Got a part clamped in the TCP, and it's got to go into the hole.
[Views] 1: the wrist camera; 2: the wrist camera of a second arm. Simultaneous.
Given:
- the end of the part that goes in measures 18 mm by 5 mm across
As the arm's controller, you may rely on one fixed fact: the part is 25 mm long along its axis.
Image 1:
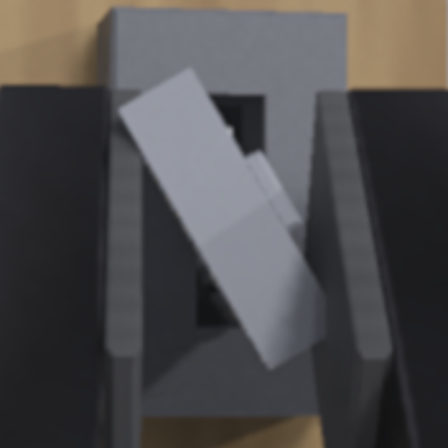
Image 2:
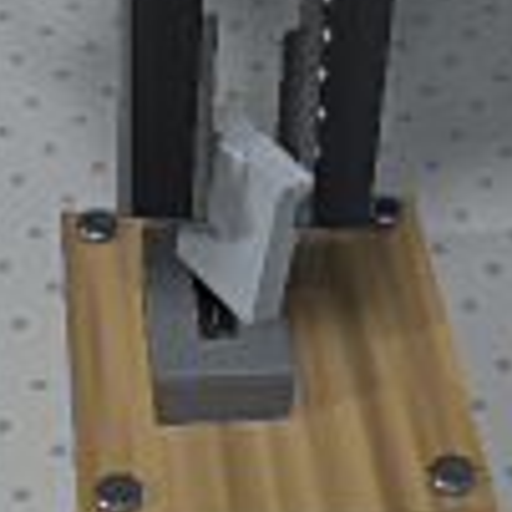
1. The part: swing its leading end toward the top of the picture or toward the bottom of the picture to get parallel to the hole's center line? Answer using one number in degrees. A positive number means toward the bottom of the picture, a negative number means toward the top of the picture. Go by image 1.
3
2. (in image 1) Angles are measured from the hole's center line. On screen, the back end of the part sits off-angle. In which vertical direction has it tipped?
Down
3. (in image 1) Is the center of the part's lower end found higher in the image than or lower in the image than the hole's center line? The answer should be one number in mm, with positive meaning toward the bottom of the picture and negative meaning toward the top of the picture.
0.4
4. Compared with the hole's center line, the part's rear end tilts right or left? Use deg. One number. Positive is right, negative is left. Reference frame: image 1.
-8
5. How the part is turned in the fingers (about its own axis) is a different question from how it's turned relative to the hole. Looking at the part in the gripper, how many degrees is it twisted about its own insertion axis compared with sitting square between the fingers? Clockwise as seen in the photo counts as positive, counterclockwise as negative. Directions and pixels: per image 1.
-31°
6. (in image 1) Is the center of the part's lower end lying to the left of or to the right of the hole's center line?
left
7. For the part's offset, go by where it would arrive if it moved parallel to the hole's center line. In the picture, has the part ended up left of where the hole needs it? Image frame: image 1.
Yes
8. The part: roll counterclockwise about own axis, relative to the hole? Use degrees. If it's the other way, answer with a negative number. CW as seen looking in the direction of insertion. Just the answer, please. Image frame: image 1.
31
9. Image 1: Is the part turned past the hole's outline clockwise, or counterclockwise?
counterclockwise
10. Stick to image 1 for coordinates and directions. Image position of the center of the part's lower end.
(211, 214)
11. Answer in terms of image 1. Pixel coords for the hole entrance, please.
(231, 209)
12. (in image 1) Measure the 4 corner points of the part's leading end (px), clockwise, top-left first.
(127, 131), (181, 99), (297, 297), (242, 330)
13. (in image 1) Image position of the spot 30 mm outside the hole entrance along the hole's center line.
(321, 191)
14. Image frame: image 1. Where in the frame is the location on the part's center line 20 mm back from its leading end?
(226, 216)
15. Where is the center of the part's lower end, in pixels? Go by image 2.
(225, 285)
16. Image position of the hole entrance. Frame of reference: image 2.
(213, 293)
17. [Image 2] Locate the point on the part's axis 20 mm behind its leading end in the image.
(248, 171)
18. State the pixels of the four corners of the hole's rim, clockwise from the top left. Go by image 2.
(188, 251), (226, 249), (240, 337), (200, 339)
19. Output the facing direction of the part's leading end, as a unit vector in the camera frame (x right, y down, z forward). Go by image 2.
[-0.13, 0.73, 0.67]
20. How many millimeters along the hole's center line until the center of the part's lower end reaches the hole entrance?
1.0 mm
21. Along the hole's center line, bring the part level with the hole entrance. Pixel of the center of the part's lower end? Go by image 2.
(225, 290)
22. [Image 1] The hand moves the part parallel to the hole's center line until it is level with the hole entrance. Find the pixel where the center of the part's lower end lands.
(209, 214)
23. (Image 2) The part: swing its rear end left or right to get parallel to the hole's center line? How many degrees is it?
left, 7°
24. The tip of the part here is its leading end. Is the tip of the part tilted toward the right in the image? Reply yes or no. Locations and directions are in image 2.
no
